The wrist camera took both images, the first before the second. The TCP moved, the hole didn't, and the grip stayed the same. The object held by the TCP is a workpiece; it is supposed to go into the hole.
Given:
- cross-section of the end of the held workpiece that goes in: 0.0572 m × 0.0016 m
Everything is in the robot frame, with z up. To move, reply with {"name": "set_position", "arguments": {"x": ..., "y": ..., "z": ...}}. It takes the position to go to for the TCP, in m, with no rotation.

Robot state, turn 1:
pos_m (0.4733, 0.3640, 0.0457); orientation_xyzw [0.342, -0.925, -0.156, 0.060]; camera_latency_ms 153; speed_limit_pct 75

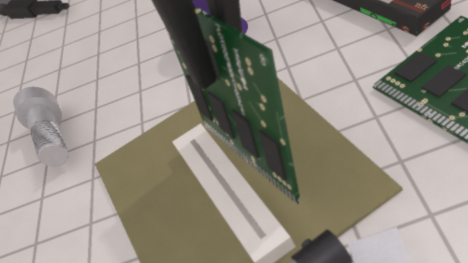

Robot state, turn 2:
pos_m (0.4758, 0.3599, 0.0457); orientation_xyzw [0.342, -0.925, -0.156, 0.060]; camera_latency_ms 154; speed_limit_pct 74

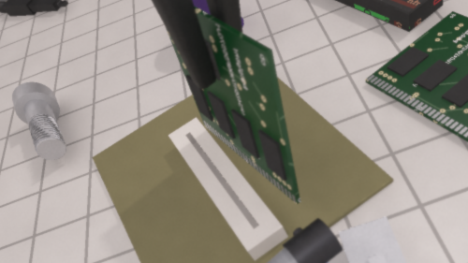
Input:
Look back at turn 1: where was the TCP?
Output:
(0.4733, 0.3640, 0.0457)
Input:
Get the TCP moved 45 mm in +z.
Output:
{"name": "set_position", "arguments": {"x": 0.4758, "y": 0.3599, "z": 0.0907}}
